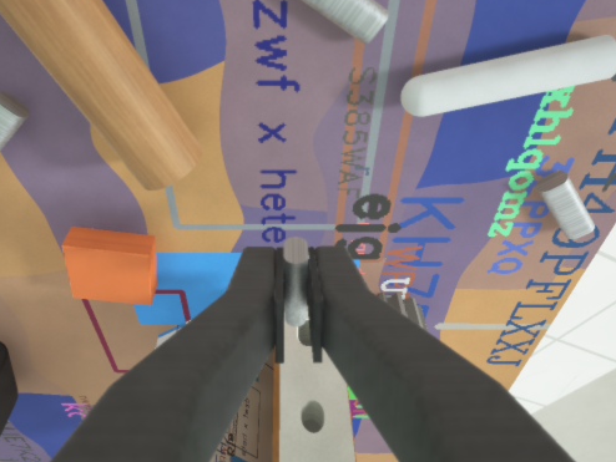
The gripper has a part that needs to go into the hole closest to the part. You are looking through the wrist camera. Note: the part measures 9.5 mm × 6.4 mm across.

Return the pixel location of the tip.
(295, 313)

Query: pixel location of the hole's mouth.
(308, 332)

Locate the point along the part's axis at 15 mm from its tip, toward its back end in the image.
(295, 280)

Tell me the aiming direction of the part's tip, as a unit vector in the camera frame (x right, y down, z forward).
[0.02, 0.76, 0.65]

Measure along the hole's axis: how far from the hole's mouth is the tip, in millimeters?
14.9 mm

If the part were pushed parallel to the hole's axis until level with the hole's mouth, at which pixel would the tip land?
(294, 341)

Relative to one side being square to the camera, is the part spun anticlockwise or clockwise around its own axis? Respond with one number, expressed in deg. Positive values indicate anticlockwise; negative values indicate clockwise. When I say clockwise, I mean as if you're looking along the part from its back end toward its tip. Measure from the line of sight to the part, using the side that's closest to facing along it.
1.7

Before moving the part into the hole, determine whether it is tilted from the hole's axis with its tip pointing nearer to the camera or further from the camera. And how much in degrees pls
1.3° further

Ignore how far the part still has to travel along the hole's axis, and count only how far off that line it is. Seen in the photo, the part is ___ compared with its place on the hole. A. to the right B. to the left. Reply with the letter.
B

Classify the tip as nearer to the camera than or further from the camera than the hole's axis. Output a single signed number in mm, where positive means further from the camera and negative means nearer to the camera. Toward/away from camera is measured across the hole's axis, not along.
-3.8

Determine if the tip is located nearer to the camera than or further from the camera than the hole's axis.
Nearer
